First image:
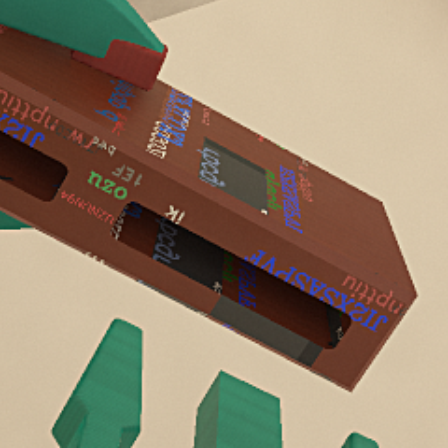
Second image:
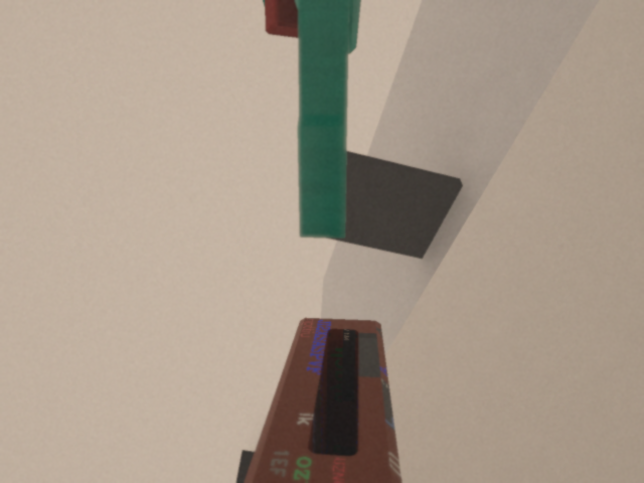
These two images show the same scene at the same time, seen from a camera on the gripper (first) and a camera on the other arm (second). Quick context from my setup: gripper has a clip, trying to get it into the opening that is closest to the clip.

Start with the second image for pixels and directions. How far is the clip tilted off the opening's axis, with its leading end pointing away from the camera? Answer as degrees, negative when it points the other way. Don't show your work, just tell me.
0
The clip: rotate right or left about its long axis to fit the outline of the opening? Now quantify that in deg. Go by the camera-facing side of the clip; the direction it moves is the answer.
Left, 2°
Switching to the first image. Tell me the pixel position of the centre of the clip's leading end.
(238, 400)
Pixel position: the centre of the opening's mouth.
(232, 277)
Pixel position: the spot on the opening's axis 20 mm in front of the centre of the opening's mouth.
(229, 370)
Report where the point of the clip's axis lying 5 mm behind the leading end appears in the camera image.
(237, 434)
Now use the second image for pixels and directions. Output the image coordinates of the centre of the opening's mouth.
(339, 375)
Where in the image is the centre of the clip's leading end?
(328, 216)
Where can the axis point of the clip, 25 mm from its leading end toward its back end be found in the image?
(329, 43)
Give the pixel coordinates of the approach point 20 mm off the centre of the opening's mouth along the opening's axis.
(341, 261)
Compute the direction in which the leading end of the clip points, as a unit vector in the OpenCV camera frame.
[-0.01, 0.98, 0.21]
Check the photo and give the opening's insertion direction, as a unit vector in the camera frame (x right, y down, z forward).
[-0.01, 0.98, 0.21]
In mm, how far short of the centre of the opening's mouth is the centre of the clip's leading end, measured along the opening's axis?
27.3 mm
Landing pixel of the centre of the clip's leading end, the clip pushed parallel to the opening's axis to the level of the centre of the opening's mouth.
(326, 374)
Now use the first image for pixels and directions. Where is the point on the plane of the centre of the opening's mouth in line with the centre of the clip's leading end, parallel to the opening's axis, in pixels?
(240, 265)
